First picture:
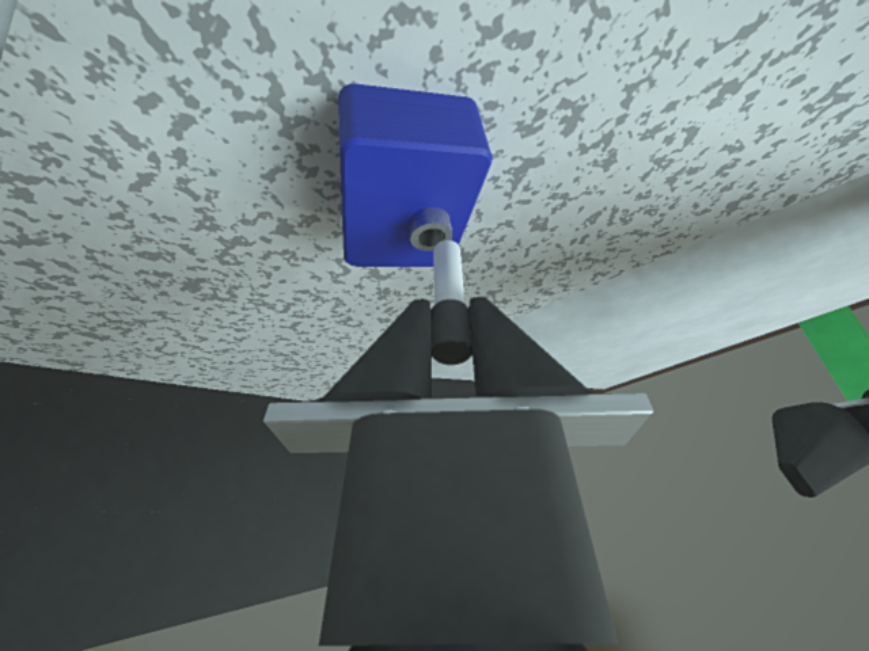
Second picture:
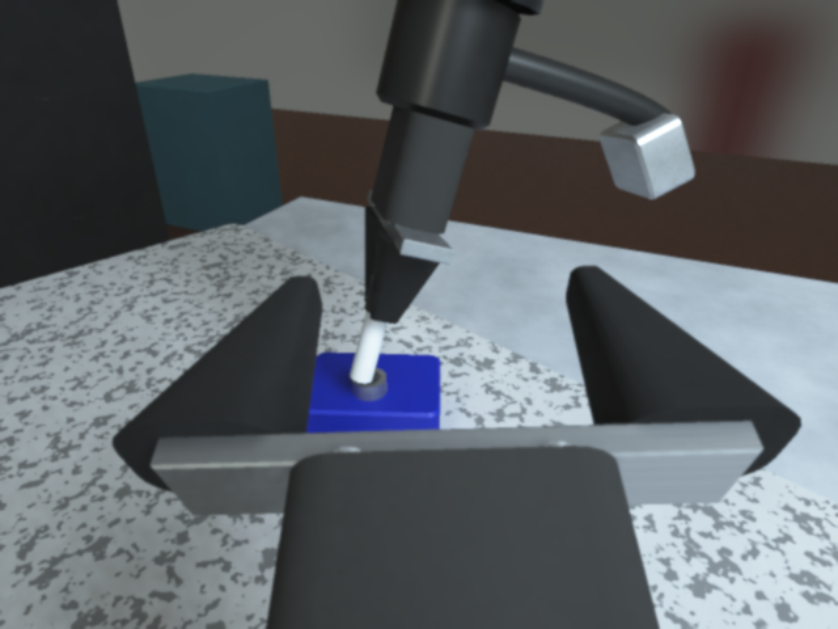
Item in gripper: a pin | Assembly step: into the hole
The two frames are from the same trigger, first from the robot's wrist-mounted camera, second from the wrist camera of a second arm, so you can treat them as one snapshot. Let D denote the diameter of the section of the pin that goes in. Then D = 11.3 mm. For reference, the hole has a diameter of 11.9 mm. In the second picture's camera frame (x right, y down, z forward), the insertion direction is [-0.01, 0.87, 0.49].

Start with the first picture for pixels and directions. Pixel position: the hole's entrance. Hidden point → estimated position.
(431, 237)
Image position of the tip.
(446, 250)
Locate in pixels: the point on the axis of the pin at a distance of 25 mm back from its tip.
(448, 289)
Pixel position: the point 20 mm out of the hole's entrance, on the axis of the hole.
(438, 277)
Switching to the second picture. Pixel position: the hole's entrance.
(369, 377)
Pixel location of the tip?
(360, 378)
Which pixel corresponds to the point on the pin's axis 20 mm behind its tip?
(370, 342)
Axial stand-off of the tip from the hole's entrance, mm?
3.9 mm
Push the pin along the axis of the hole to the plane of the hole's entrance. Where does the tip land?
(361, 384)
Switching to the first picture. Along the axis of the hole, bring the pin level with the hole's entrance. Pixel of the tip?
(445, 243)
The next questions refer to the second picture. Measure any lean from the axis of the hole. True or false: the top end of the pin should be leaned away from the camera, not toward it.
False
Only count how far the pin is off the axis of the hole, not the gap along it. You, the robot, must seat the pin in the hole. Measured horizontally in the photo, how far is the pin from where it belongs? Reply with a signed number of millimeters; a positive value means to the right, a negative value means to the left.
-4.3 mm
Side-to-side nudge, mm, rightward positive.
4.3 mm
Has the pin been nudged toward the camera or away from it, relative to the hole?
Toward it
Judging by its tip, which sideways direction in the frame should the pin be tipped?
Right
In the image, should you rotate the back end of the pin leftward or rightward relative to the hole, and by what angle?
Leftward, 16°
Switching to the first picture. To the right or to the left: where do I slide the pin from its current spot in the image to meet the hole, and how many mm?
To the left, 5.5 mm
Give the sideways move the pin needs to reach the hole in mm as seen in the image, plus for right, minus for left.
-5.5 mm
